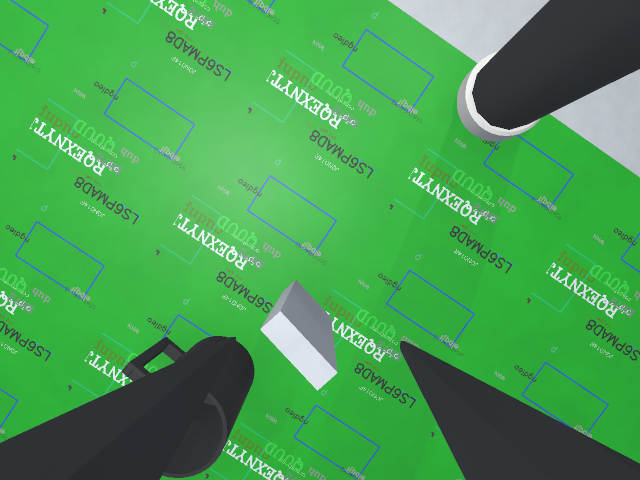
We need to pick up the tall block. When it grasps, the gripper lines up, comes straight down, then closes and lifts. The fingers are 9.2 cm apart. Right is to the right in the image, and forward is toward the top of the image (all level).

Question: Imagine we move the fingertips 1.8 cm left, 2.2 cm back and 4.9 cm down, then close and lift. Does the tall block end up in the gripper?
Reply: Yes.

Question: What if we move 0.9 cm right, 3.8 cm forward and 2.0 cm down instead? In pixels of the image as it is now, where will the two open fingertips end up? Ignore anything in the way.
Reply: (260, 268) and (406, 271)

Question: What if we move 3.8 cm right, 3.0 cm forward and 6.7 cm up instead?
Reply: (286, 339) and (605, 347)
